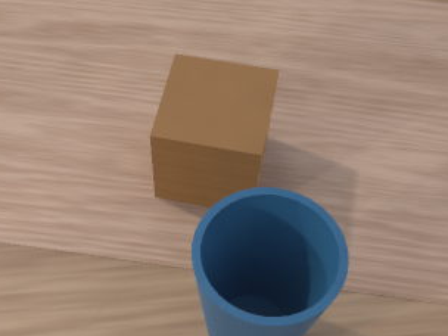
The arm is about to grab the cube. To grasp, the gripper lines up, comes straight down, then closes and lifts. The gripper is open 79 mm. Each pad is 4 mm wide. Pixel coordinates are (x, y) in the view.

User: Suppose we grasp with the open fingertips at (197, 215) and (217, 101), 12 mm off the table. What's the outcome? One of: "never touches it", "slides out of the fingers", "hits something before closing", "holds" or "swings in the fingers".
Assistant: holds
